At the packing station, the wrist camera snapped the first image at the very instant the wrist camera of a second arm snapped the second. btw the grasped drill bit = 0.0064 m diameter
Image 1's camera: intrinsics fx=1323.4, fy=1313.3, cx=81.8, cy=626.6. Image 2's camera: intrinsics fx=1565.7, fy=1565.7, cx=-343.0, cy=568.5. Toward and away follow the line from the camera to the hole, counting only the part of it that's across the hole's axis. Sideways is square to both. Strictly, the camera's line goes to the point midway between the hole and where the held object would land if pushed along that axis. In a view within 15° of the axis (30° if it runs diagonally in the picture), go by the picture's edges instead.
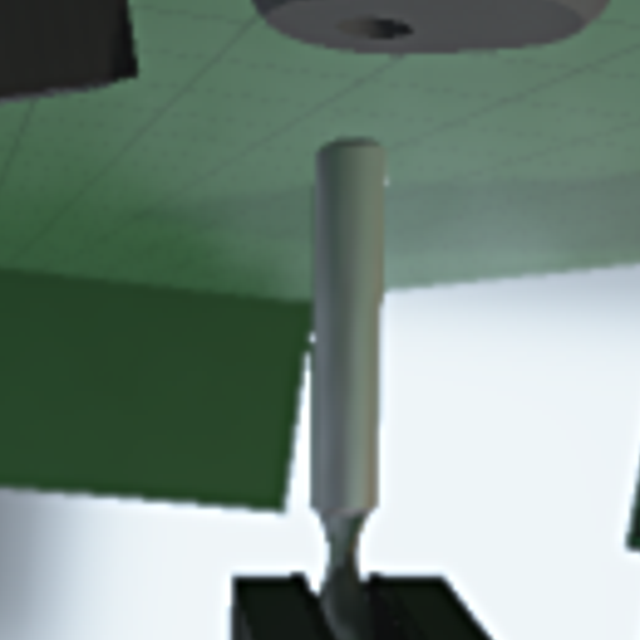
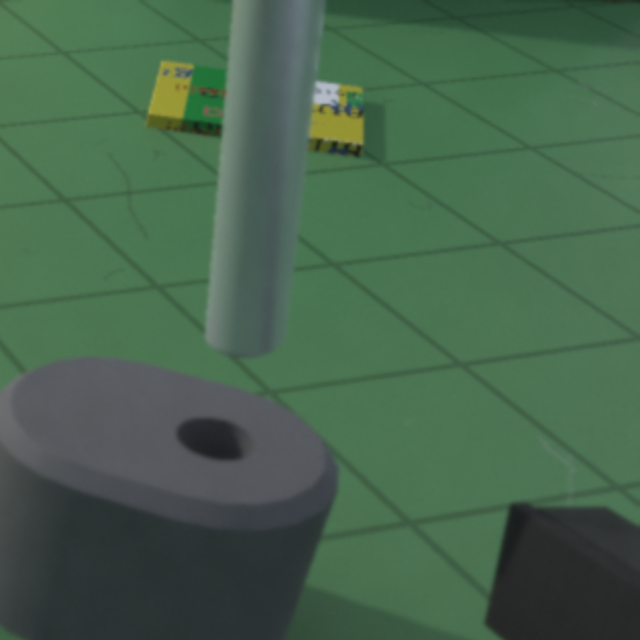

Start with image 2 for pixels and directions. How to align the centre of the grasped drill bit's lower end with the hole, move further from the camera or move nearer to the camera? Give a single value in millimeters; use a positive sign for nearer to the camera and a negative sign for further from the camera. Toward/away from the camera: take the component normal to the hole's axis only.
-1.0
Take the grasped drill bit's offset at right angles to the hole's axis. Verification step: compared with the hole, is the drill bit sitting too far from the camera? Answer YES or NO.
NO
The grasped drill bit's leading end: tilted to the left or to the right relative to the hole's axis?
Right
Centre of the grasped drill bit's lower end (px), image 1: (350, 145)
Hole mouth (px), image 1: (373, 28)
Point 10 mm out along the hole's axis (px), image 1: (357, 143)
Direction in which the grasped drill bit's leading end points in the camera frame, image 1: [0.00, -1.00, -0.09]
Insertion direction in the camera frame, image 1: [0.10, -0.97, -0.20]
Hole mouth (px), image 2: (215, 438)
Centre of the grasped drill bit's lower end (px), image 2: (244, 343)
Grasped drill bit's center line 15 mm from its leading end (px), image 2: (261, 176)
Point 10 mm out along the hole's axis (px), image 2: (243, 342)
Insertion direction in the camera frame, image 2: [-0.02, 0.78, 0.63]
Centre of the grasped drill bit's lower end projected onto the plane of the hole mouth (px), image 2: (215, 444)
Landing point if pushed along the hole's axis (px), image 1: (366, 25)
